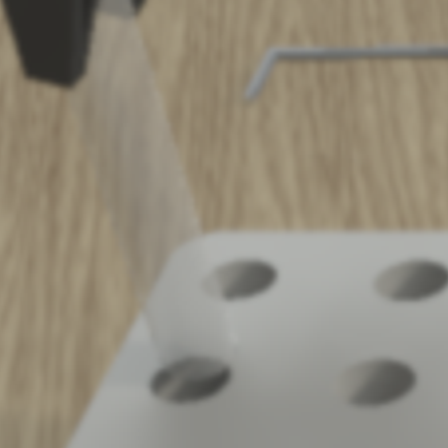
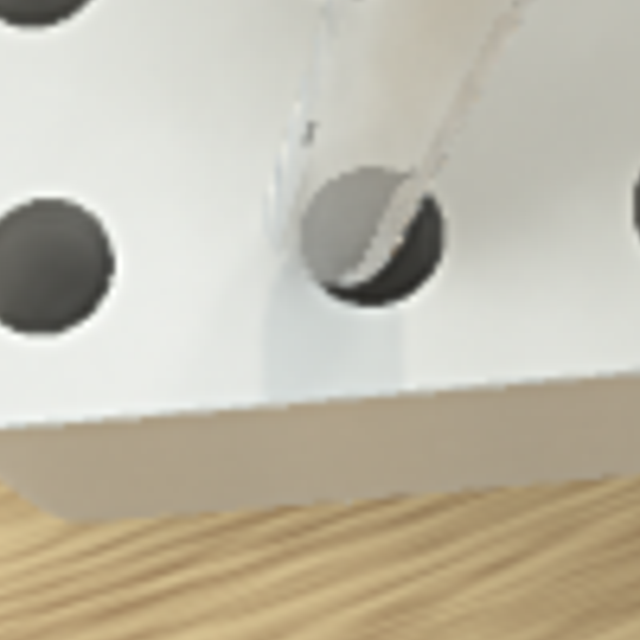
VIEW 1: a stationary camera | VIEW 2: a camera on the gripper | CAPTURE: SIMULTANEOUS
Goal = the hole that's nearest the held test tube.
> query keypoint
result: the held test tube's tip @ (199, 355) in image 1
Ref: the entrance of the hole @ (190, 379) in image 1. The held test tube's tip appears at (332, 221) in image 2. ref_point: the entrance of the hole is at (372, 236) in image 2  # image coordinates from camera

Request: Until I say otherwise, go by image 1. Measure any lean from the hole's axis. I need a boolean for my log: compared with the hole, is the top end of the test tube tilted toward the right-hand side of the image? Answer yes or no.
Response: no
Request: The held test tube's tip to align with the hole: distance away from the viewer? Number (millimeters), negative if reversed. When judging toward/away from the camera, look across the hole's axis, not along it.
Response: -2.7
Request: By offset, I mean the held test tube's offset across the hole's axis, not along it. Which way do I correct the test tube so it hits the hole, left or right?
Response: left
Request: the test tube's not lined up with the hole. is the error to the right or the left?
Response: to the right
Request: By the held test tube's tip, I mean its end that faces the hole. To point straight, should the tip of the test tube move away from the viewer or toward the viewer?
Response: toward
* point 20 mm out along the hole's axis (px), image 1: (169, 273)
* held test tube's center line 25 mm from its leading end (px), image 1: (161, 241)
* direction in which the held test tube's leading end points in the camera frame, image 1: [0.16, 0.72, 0.67]
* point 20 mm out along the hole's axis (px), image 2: (355, 164)
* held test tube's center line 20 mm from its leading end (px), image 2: (362, 148)
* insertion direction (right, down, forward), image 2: [0.00, 0.25, 0.97]
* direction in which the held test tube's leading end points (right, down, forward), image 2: [-0.21, 0.25, 0.95]
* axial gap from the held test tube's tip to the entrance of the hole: 2.4 mm
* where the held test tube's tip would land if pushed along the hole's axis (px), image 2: (334, 229)
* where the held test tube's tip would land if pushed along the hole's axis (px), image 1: (201, 368)
